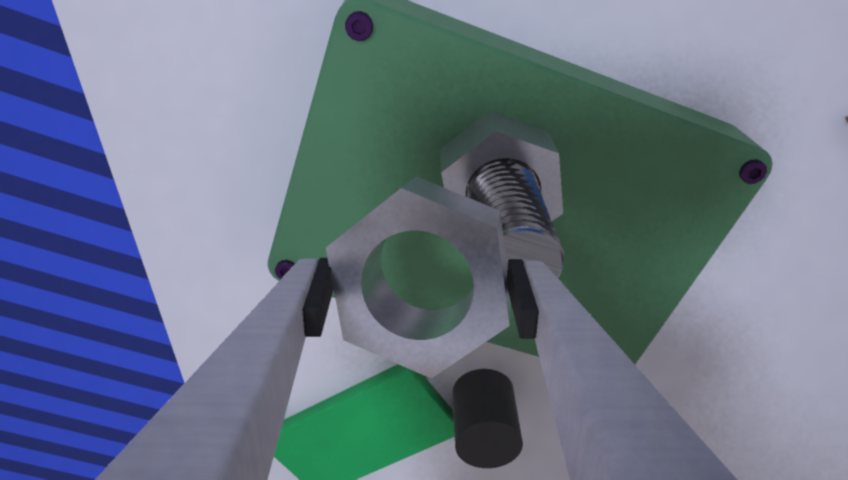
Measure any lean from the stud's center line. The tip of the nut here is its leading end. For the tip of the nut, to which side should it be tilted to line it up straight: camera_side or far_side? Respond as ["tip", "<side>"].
["tip", "camera_side"]
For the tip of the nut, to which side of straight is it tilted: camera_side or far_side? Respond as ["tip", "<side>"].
["tip", "far_side"]
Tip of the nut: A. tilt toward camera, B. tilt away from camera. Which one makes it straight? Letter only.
A
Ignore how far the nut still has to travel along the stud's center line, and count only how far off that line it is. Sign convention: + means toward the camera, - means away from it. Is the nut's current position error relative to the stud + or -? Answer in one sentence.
The error is +.
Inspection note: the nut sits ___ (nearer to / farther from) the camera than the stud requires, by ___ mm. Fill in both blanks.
Nearer to, 7 mm
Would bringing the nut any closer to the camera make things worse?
Yes
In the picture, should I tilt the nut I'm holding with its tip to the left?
Yes
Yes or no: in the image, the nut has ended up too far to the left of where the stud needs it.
Yes
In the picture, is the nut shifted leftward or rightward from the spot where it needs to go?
It's shifted leftward.
